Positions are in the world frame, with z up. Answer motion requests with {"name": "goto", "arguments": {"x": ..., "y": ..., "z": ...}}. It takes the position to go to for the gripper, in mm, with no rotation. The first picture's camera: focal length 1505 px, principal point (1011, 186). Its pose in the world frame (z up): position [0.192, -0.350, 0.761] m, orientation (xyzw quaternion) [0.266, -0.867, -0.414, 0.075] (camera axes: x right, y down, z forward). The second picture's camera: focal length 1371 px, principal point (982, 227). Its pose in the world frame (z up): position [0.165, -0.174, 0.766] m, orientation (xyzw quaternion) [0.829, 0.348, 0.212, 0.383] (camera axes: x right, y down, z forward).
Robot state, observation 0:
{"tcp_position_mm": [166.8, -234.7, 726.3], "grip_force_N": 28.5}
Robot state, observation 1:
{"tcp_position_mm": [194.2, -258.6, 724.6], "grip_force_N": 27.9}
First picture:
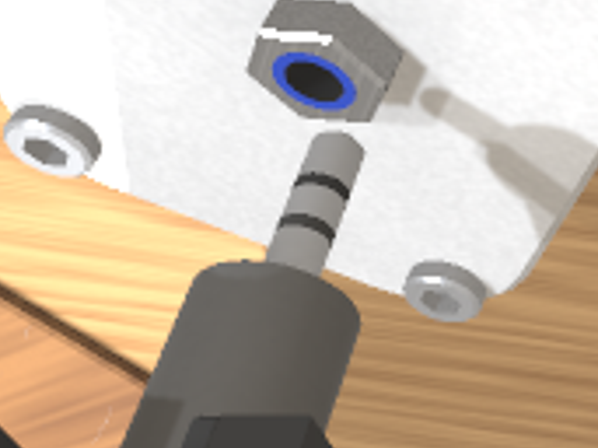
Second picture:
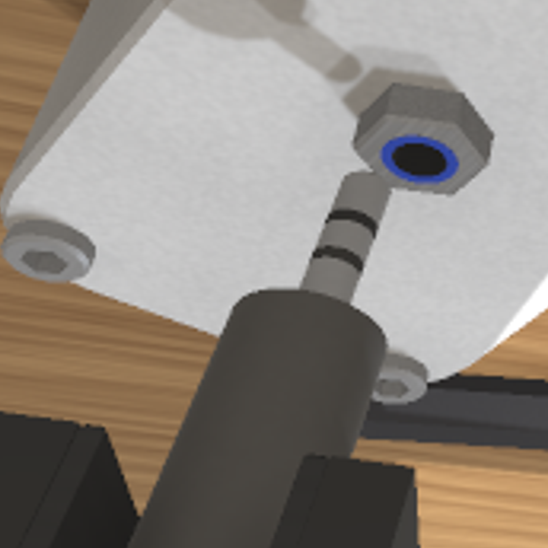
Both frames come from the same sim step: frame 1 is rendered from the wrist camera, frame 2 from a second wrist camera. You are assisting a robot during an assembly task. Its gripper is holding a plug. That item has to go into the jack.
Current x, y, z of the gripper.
[194.2, -258.6, 724.6]
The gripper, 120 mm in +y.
{"name": "goto", "arguments": {"x": 194.2, "y": -138.6, "z": 724.6}}
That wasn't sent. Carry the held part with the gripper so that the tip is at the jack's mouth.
{"name": "goto", "arguments": {"x": 197.5, "y": -258.4, "z": 720.5}}
